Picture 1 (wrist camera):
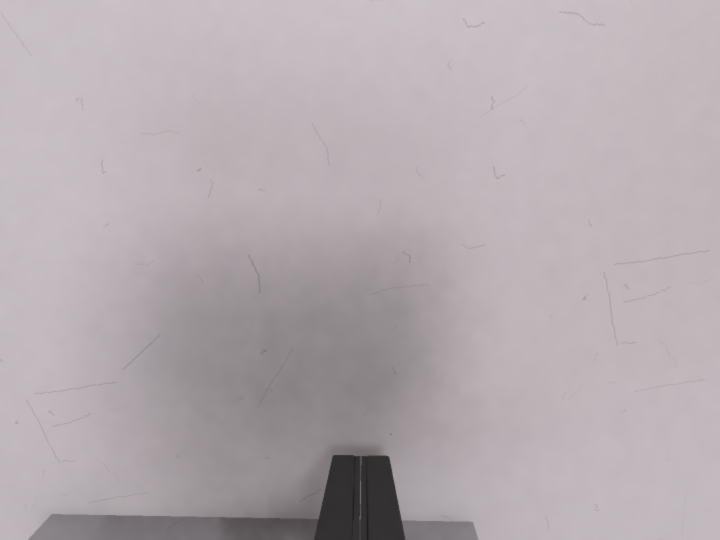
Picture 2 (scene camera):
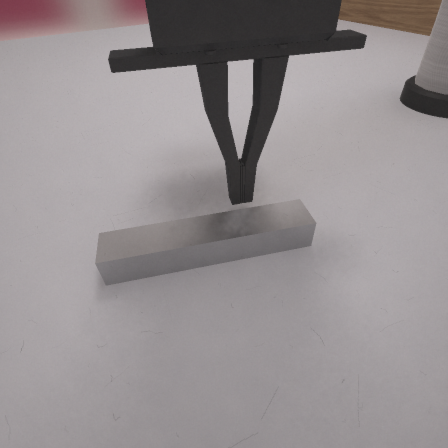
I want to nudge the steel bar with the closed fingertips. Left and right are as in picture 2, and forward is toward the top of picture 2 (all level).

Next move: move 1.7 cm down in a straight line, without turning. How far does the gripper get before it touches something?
About 1.0 cm
